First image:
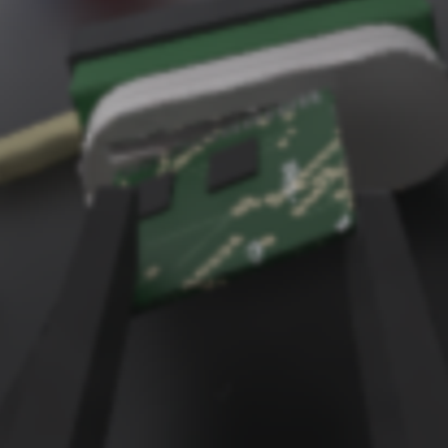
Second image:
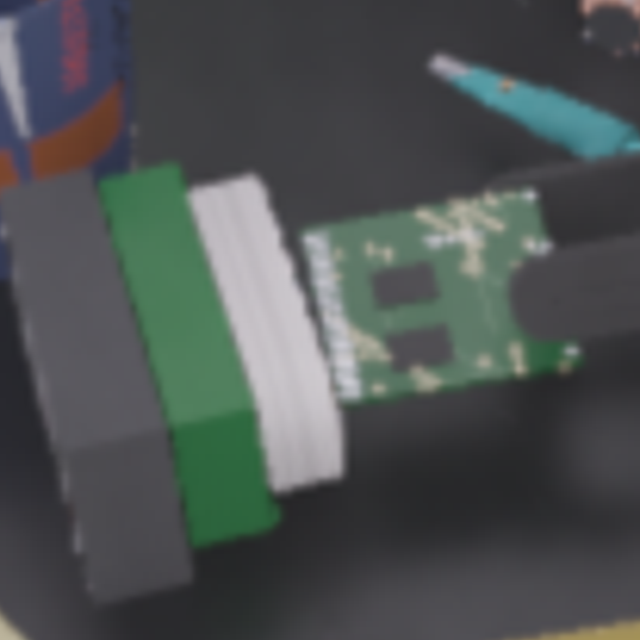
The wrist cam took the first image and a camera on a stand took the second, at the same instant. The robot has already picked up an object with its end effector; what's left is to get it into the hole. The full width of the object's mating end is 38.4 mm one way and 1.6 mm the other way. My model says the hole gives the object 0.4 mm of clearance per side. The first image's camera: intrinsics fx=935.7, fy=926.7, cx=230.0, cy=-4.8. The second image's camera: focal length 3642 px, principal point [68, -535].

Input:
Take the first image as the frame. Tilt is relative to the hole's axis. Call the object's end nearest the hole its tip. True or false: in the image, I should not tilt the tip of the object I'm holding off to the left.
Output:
False

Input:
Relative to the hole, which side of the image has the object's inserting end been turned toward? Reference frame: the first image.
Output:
Right

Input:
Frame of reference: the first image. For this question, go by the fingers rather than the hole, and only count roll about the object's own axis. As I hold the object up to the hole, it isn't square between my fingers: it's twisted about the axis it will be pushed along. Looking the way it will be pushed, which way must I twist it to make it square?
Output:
Clockwise

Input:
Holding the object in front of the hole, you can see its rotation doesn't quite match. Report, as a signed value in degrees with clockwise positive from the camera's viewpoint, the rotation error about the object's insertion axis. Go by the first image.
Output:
-11 degrees
